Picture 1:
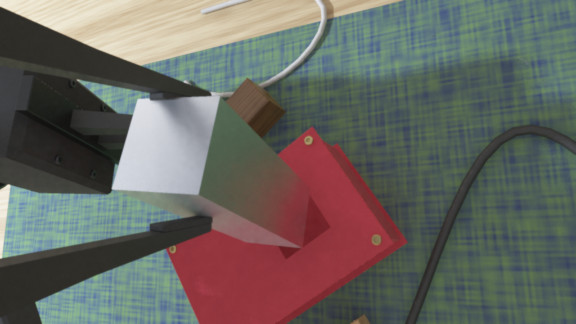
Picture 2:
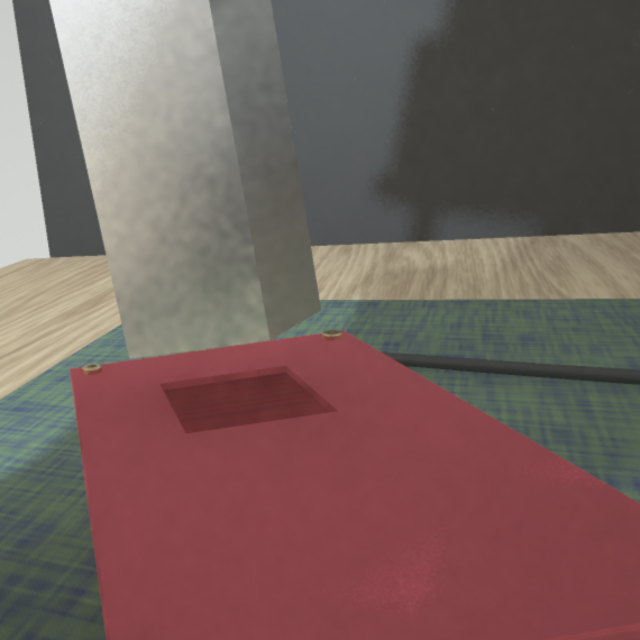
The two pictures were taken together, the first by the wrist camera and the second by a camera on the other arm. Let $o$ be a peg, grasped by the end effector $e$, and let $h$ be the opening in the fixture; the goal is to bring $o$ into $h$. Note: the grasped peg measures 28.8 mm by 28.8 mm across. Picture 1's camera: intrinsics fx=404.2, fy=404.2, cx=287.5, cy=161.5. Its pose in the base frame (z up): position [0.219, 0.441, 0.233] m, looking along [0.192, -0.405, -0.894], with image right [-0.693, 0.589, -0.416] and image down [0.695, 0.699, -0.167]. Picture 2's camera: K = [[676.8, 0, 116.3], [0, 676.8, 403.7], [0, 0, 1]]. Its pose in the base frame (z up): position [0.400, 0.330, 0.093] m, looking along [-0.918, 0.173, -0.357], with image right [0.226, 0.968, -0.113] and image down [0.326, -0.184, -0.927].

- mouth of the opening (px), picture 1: [293, 219]
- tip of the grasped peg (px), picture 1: [278, 215]
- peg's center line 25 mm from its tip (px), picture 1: [258, 202]
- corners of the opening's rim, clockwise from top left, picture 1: [258, 212], [300, 180], [330, 227], [285, 259]
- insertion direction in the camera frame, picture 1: [0.42, 0.17, 0.89]
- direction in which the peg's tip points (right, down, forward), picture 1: [0.32, 0.34, 0.88]
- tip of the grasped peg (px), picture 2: [227, 333]
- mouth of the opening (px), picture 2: [241, 396]
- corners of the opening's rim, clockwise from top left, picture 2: [159, 383], [285, 365], [338, 411], [185, 433]
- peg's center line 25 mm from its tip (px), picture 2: [203, 205]
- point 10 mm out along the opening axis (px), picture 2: [238, 349]
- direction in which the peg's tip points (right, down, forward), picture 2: [0.22, 0.96, 0.20]
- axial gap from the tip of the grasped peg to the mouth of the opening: 14 mm
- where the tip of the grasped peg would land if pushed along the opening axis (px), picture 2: [231, 398]
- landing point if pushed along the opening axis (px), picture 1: [289, 216]

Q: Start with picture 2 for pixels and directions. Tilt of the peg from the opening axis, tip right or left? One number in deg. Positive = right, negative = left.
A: 8

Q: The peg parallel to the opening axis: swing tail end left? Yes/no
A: no

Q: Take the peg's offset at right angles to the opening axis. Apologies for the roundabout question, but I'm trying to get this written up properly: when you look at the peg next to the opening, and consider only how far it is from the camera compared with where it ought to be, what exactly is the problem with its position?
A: It's too close to the camera

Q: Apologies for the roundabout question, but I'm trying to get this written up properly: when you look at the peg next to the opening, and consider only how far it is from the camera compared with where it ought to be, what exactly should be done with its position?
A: Move it farther from the camera

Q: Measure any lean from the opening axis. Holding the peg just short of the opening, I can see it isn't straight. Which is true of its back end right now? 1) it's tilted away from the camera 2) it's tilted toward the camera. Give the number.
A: 1

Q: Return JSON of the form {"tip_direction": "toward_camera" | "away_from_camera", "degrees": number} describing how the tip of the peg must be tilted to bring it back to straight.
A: {"tip_direction": "away_from_camera", "degrees": 8}

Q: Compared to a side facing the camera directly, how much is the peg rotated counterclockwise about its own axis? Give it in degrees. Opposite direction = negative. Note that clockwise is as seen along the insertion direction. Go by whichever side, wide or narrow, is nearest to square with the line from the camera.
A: -26

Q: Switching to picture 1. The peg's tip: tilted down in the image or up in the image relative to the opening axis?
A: down

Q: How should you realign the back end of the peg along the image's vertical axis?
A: Tilt it down

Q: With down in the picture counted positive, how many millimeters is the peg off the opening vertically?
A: -1 mm

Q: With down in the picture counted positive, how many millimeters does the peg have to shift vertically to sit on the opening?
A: 1 mm
